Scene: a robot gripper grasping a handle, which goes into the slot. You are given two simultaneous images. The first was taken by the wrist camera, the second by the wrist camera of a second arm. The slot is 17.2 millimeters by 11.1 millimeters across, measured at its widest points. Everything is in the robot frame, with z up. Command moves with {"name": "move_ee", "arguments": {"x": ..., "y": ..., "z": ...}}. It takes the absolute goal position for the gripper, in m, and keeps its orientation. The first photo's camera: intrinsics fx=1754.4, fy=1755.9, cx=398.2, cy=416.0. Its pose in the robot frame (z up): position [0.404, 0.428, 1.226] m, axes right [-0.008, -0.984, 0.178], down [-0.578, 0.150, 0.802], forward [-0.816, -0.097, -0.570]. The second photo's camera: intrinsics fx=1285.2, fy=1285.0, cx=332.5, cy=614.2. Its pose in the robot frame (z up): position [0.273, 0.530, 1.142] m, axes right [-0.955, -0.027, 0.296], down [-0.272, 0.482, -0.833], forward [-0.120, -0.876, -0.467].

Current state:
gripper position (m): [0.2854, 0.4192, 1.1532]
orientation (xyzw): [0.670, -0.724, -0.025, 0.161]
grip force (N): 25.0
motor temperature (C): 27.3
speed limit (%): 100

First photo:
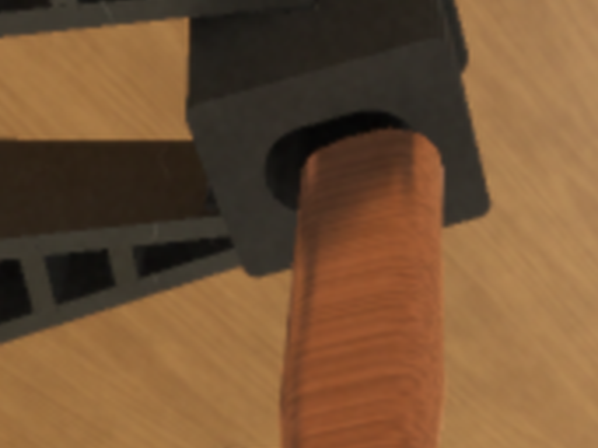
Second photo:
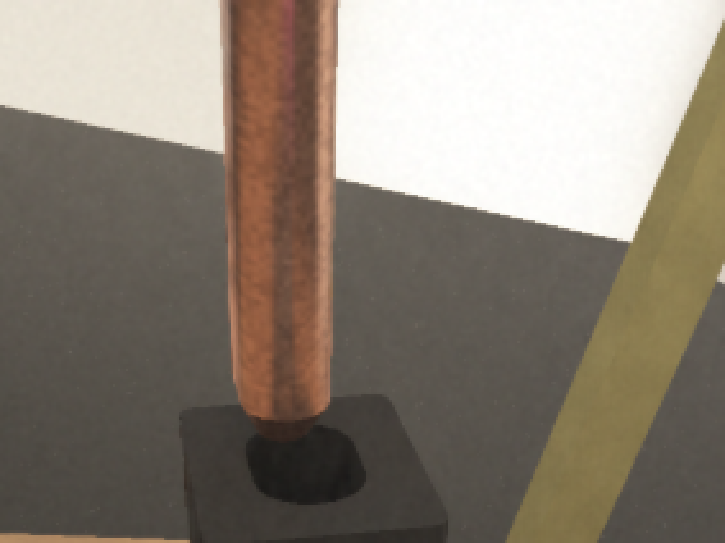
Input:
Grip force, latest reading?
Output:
25.0 N

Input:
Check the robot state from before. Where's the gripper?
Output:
[0.2854, 0.4192, 1.1532]
